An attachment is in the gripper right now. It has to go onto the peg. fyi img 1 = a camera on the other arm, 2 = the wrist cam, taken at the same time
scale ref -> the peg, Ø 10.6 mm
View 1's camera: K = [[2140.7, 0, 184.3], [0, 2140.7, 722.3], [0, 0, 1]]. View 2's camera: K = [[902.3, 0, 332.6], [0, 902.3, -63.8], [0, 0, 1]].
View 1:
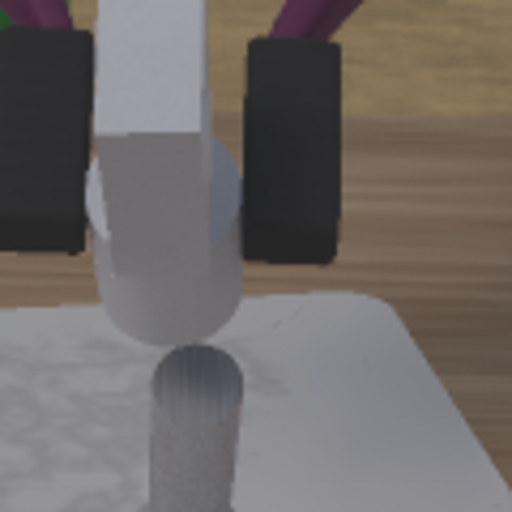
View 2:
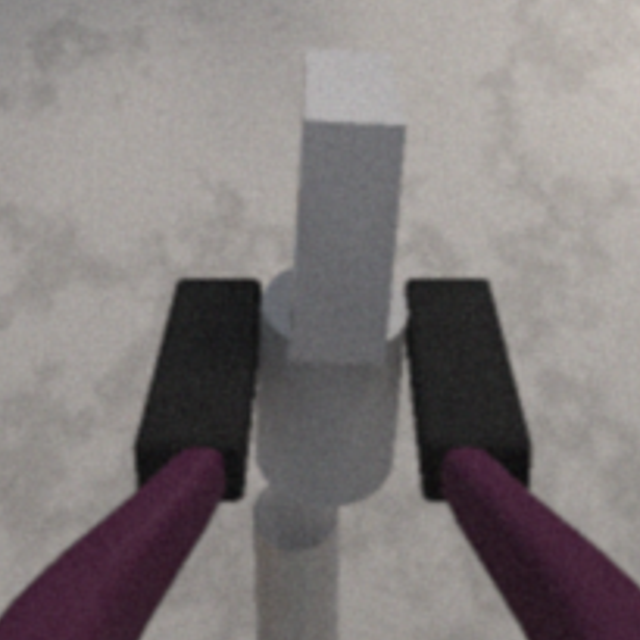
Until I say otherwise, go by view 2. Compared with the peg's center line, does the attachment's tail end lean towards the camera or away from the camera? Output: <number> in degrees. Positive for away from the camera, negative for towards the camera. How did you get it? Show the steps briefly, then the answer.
If it were straight, the attachment would be seen about 45° from end-on
It's seen about 48° from end-on
Its tail end leans 48 - 45 = 3° away from the camera, so its leading end points towards the camera
Answer: +3
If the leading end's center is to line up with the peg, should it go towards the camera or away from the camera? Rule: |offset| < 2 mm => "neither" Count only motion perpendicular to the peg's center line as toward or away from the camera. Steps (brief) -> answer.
View 2: leading end at (323, 450), peg at (295, 511)
View 1: leading end at (171, 283), peg at (198, 384)
Let g be the gap along the axis, d the offset away from view 2's camera, and s the offset to the right in view 2
s ≈ 3.4 mm
In view 2 it looks 5.6 mm out along the axis: 0.67 g + 0.75 d - 0.01 s = 5.6
In view 1 it looks 10.6 mm out along the axis: 0.49 g - 0.87 d - 0.06 s = 10.6
Solving: g = 13.7 mm, d = -4.7 mm
Answer: Away
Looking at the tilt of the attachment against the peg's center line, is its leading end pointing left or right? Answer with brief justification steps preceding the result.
Leading end at (323, 450)
30 mm back along its center line: (341, 210)
If it were straight, that would be at (323, 218)
The difference has a component of 19.4 px right
At about 9.54 px/mm, that's 19.4 / 9.54 = 2.0 mm
Its tail end leans asin(2.0 / 30) = 4° that way, so its leading end points left
Answer: Left
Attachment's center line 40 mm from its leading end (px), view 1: (151, 67)
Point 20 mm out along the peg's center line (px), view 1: (204, 290)
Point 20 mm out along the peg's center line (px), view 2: (293, 375)
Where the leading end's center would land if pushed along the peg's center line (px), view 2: (324, 545)
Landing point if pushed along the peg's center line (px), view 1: (168, 347)
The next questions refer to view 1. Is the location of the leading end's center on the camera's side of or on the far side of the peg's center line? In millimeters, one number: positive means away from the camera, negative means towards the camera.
+4.5
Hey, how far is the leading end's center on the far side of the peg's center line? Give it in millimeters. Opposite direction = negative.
+4.5
